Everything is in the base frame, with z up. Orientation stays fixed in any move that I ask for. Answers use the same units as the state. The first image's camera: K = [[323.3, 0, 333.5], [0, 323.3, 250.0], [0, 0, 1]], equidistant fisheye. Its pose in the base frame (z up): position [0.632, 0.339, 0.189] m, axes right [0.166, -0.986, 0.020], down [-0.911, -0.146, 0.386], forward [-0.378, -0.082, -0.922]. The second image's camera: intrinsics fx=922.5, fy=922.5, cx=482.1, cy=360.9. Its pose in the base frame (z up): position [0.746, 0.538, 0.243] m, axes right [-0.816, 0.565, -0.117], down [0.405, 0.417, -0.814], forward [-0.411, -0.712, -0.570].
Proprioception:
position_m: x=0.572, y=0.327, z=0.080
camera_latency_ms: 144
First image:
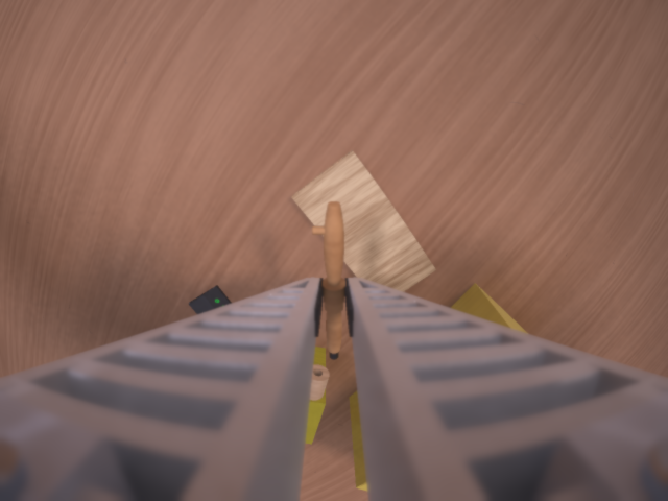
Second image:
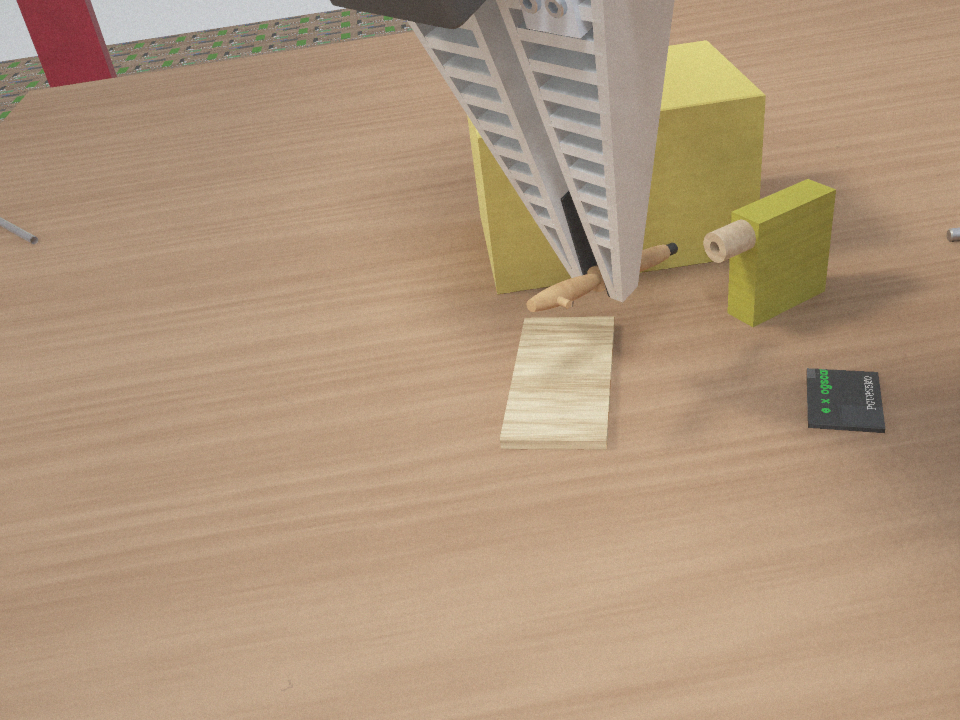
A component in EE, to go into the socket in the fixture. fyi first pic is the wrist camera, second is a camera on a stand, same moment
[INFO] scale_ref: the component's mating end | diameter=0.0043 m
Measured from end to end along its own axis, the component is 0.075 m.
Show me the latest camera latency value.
144 ms
